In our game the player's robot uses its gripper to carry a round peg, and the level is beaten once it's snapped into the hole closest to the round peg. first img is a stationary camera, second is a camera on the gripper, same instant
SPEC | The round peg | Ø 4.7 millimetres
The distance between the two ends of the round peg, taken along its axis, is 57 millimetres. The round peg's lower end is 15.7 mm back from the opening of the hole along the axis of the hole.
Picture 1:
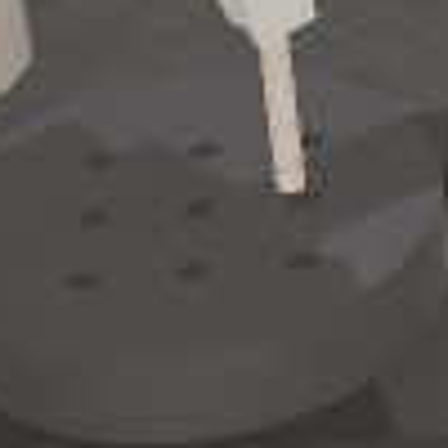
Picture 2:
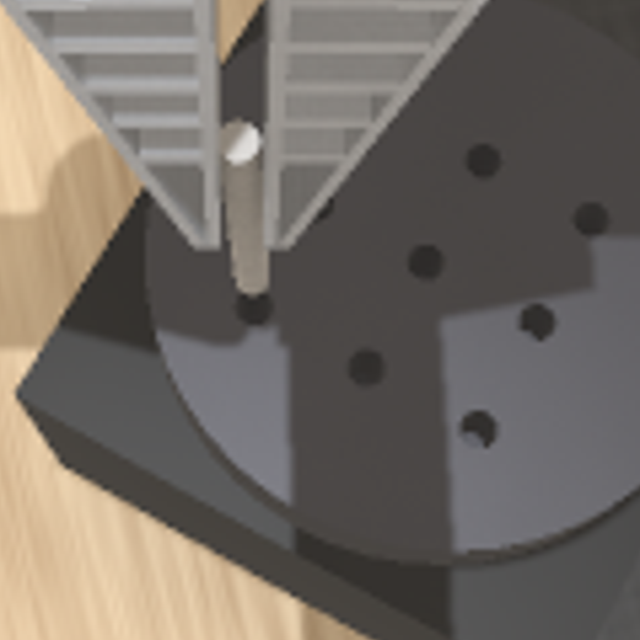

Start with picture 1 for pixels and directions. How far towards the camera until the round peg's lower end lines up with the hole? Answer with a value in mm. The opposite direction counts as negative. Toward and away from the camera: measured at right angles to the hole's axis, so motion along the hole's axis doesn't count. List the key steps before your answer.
Picture 1: lower end at (291, 185), hole at (302, 261)
Picture 2: lower end at (252, 278), hole at (254, 307)
Let g be the gap along the axis, d the offset away from picture 1's camera, and s the offset to the right in picture 1
s ≈ 0.3 mm
In picture 1 it looks 12.9 mm out along the axis: 0.83 g + 0.56 d = 12.9
In picture 2 it looks -0.3 mm across the axis (right is positive): 0.93 d - 0.38 s = -0.3
Solving: g = 15.7 mm, d = -0.2 mm
Final answer: -0.2
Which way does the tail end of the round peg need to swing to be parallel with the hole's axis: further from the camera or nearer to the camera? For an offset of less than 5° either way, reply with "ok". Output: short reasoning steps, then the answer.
If it were straight, the round peg would be seen about 57° from end-on
It's seen about 56° from end-on
Its tail end leans 57 - 56 = 1° nearer to the camera, so its lower end points further from the camera
Final answer: ok
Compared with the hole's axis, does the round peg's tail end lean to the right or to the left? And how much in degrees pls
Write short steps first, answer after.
Lower end at (291, 185)
20 mm back along its center line: (279, 85)
If it were straight, that would be at (274, 85)
The difference has a component of 4.9 px to the right
At about 6.05 px/mm, that's 4.9 / 6.05 = 0.8 mm
Its tail end leans asin(0.8 / 20) = 2° that way, so its lower end points to the left
Final answer: 2° right
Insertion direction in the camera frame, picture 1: [0.18, 0.87, 0.46]
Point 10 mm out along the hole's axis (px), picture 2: (254, 288)
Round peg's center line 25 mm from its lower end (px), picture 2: (247, 228)
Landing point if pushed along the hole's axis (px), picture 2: (252, 308)
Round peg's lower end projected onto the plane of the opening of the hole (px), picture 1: (304, 261)
